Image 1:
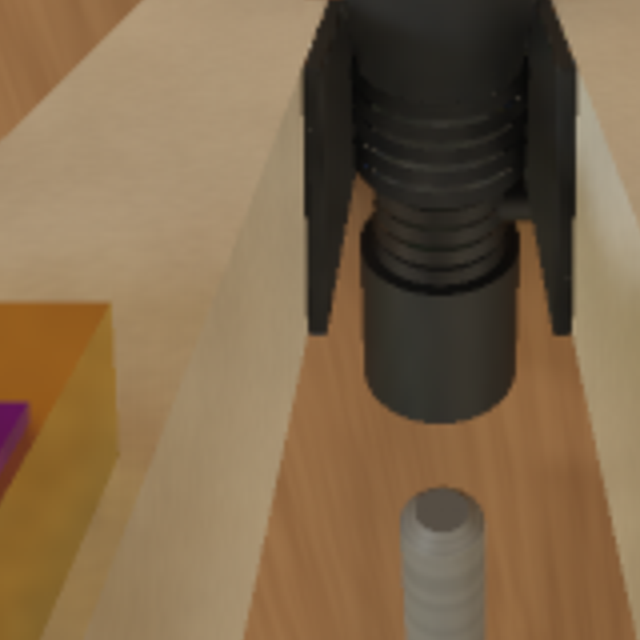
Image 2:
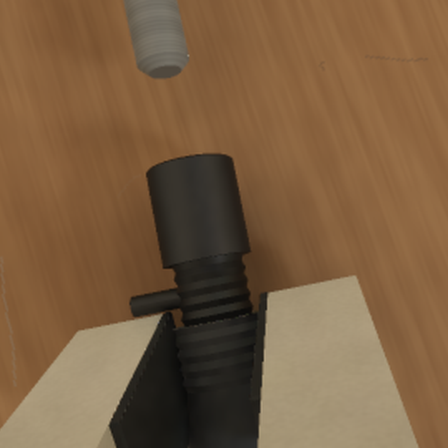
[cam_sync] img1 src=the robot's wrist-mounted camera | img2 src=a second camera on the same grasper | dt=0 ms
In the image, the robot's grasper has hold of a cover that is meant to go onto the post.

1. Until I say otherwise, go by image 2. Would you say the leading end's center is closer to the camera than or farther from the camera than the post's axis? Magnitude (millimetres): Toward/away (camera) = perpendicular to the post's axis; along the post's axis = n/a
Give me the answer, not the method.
4 mm farther

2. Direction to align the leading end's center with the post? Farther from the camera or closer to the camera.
Closer

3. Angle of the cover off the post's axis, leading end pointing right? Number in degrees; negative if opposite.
1

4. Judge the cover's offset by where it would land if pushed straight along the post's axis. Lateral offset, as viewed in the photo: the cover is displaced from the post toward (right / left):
Right

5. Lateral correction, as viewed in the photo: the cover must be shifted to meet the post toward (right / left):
Left
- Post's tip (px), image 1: (441, 510)
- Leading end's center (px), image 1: (440, 368)
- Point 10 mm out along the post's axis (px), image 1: (439, 436)
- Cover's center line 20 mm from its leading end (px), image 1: (440, 196)
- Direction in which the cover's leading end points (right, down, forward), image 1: [0.00, 0.86, 0.52]
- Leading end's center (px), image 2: (189, 165)
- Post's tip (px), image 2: (165, 72)
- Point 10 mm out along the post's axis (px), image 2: (178, 134)
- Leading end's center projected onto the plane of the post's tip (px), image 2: (171, 81)
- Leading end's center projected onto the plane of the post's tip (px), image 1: (443, 473)

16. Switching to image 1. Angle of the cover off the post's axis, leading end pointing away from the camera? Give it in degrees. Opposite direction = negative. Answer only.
0

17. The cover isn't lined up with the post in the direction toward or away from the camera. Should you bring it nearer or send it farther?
Nearer

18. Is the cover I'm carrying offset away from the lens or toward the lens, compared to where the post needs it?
It's offset away from the lens.
